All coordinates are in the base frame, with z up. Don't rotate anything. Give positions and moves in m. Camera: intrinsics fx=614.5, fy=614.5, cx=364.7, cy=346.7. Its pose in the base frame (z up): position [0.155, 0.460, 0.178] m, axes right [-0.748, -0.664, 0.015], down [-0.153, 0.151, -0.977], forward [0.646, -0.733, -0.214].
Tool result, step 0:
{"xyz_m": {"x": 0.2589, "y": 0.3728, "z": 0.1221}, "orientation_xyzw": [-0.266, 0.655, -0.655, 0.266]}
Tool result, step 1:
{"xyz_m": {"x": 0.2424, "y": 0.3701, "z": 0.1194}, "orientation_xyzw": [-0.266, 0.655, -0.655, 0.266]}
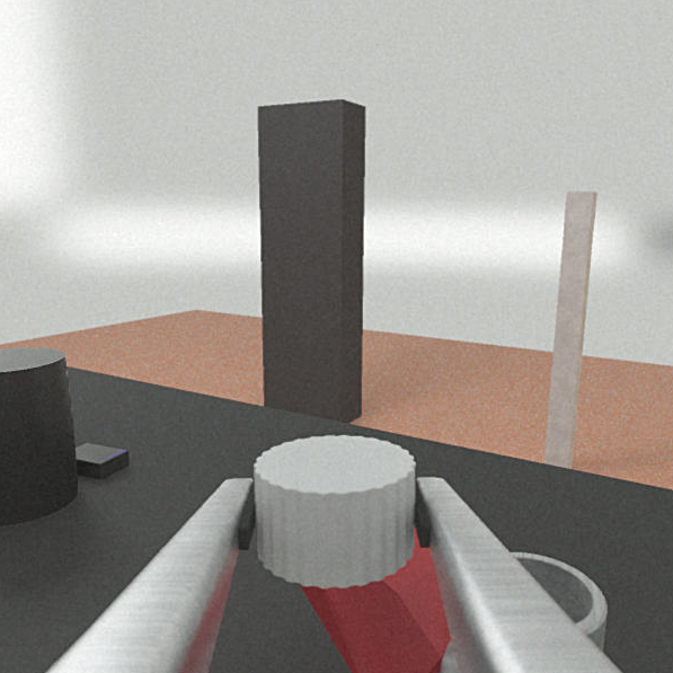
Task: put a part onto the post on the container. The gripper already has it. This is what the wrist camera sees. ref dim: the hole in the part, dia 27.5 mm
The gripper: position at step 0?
{"x": 0.2589, "y": 0.3728, "z": 0.1221}
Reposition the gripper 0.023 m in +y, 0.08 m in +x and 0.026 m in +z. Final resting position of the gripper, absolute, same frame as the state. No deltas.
{"x": 0.3224, "y": 0.3931, "z": 0.1454}
